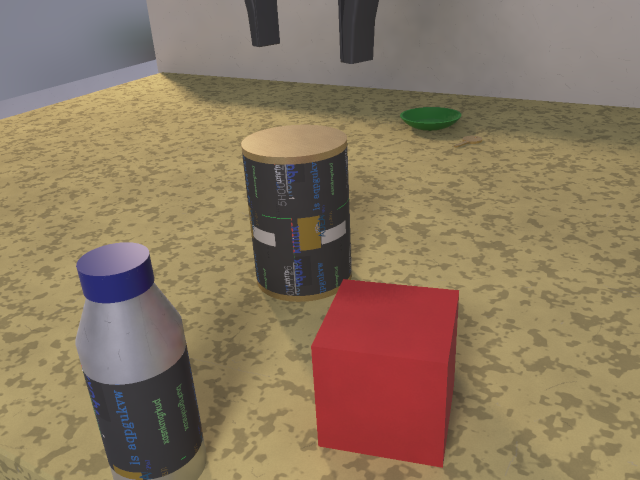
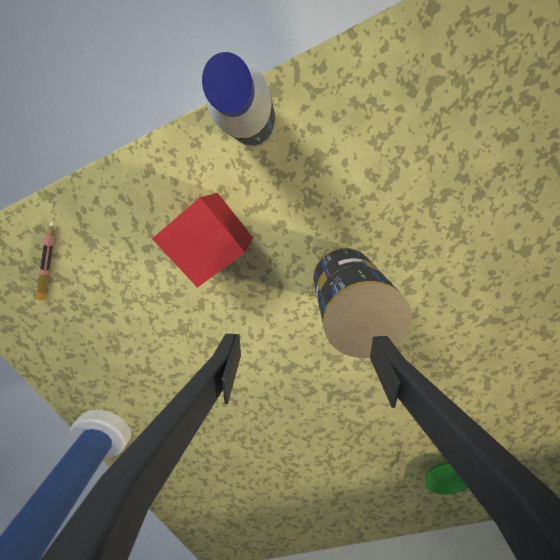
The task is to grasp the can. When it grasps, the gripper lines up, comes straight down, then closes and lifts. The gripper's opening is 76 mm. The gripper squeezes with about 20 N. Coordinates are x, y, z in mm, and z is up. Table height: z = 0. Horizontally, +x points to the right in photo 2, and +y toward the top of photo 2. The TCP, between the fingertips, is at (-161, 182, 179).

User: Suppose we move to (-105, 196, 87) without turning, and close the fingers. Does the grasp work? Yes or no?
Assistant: No
